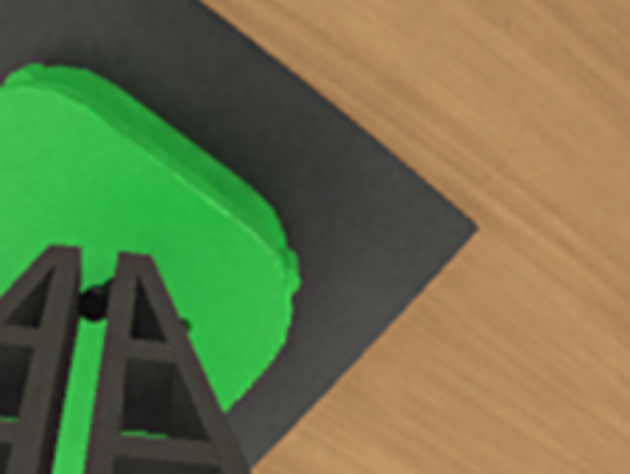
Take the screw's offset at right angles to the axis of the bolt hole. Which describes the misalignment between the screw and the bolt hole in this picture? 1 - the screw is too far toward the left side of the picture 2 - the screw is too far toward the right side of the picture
1
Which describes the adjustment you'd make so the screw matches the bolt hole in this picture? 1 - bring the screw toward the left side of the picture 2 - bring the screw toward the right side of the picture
2
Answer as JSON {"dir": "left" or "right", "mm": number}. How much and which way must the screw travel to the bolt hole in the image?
{"dir": "right", "mm": 8.2}
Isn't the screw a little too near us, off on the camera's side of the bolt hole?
Yes
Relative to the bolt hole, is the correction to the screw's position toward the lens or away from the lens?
Away from the lens
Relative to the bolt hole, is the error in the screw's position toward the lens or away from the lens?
Toward the lens
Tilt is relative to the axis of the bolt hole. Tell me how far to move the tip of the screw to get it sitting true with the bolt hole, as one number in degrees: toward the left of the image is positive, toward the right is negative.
10°
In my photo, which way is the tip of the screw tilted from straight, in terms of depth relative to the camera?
Away from the camera
